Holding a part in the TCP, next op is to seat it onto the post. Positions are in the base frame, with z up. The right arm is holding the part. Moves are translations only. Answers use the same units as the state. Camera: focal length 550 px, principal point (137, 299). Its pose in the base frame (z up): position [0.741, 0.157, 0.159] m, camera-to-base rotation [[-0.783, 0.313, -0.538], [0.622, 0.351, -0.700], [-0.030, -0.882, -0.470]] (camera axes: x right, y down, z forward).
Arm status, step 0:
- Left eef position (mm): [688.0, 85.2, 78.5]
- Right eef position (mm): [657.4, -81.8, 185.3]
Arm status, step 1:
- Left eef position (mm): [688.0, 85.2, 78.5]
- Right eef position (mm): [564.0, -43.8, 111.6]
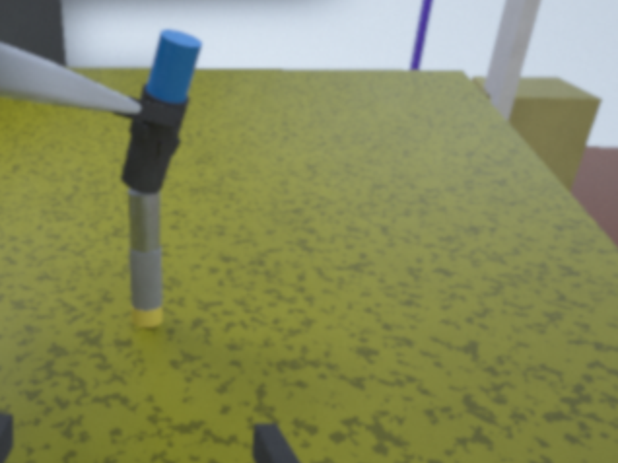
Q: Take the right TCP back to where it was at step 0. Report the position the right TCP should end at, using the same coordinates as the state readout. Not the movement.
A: [657.4, -81.8, 185.3]
